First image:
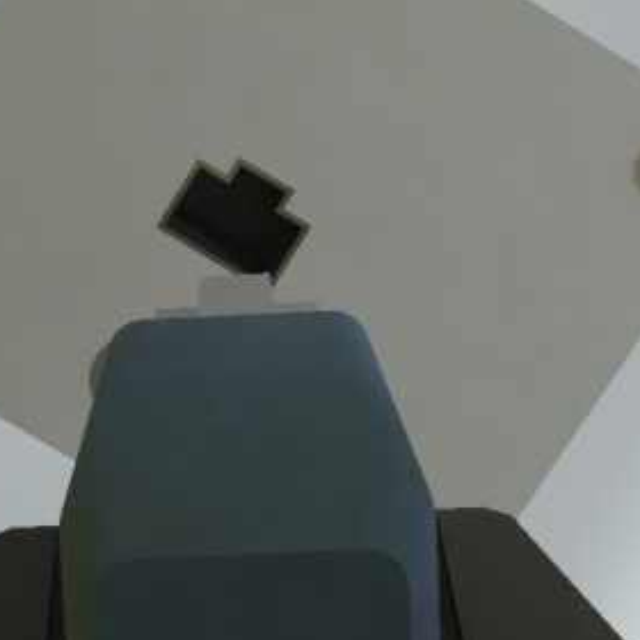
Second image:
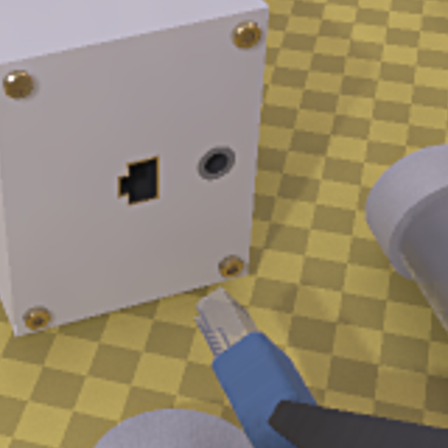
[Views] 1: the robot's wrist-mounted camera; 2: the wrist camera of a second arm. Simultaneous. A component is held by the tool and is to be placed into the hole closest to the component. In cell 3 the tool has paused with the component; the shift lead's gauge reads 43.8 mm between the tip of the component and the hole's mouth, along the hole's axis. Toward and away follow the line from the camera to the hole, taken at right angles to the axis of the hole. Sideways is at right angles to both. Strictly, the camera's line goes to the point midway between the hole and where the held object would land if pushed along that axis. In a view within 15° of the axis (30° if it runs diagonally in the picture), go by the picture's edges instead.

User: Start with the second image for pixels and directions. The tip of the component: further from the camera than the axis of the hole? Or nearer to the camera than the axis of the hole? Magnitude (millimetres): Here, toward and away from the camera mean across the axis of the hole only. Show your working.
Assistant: Tip at [221, 307], hole at [143, 181]
Gap along the axis ≈ 43.8 mm
Pushed straight in, it lands at [143, 180]
Its miss has a component of 0.4 px nearer to the camera
Scale that way ≈ 3.07 px/mm
Offset = 0.4 / 3.07 = 0.1 mm
So: Nearer, 0.1 mm

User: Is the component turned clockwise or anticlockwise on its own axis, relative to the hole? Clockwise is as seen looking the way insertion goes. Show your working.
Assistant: Across its tip, its midline runs from [204, 319] to [238, 295]
Matched to the hole, that would run from [201, 312] to [241, 302]
So it's rolled about 34° anticlockwise
So: Anticlockwise

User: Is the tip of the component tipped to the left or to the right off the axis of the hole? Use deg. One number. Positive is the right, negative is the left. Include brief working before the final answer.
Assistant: Tip at [221, 307]
20 mm back along its center line: [261, 380]
If it were straight, that would be at [265, 378]
The difference has a component of 4.1 px to the left
At about 5.23 px/mm, that's 4.1 / 5.23 = 0.8 mm
Its back end leans asin(0.8 / 20) = 2° that way, so its tip points to the right
So: 2

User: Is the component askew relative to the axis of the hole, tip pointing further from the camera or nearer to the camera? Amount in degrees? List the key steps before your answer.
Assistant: If it were straight, the component would be seen about 51° from end-on
It's seen about 51° from end-on
Its back end leans 51 - 51 = 0°
So: 0 degrees
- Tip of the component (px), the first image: [238, 349]
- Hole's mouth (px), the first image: [233, 226]
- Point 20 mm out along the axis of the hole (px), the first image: [234, 272]
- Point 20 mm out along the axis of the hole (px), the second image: [176, 234]
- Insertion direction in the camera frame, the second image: [-0.31, -0.57, 0.77]
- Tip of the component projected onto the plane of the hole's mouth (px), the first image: [235, 227]

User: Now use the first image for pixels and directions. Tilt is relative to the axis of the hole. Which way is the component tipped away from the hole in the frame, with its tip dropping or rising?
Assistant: dropping
